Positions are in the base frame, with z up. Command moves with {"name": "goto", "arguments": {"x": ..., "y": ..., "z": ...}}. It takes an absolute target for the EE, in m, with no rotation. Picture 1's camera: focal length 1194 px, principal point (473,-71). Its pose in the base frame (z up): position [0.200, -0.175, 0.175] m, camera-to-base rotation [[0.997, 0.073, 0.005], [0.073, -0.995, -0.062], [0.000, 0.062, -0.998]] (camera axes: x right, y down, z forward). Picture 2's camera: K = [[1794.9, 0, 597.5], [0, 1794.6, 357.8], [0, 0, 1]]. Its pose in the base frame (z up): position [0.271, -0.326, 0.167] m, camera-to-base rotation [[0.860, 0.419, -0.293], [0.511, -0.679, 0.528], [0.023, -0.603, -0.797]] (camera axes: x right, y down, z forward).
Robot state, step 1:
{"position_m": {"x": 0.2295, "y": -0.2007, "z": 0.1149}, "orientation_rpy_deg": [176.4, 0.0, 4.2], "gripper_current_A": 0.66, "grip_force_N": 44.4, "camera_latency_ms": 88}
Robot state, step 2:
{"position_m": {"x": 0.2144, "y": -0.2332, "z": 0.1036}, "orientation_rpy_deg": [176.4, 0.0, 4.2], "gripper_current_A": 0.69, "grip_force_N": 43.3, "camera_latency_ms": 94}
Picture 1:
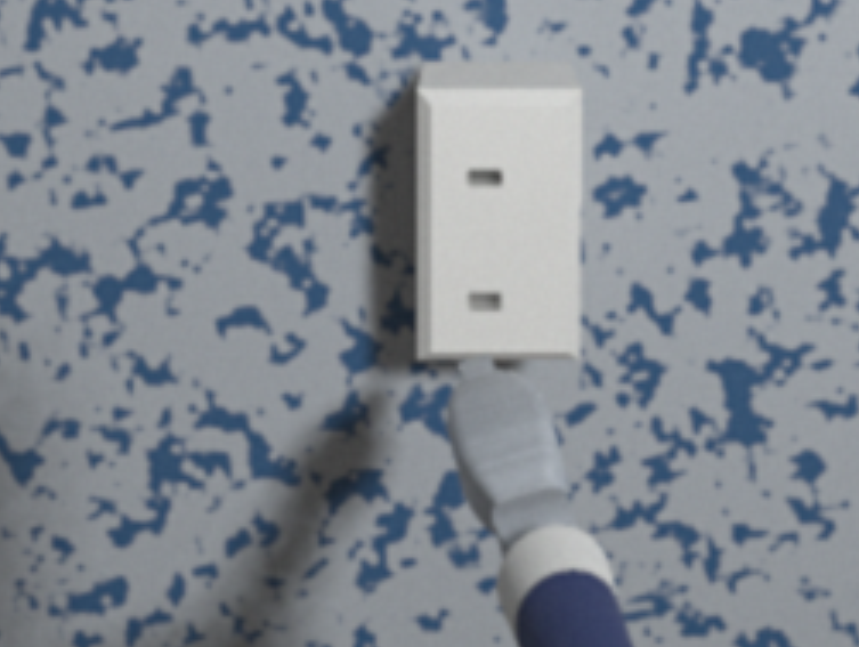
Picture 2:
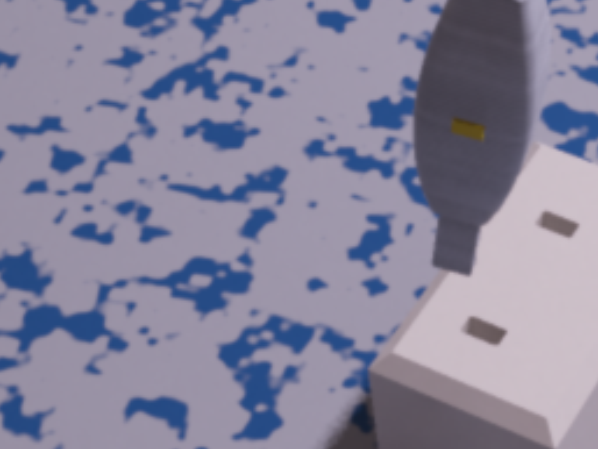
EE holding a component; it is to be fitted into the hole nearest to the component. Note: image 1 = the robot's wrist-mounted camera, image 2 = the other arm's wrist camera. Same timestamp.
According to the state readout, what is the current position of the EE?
{"x": 0.2144, "y": -0.2332, "z": 0.1036}
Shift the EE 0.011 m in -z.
{"name": "goto", "arguments": {"x": 0.2144, "y": -0.2332, "z": 0.0926}}
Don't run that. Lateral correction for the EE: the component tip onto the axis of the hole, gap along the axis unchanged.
{"name": "goto", "arguments": {"x": 0.2155, "y": -0.2302, "z": 0.1036}}
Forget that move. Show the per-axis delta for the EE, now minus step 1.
{"x": -0.0151, "y": -0.0325, "z": -0.0113}
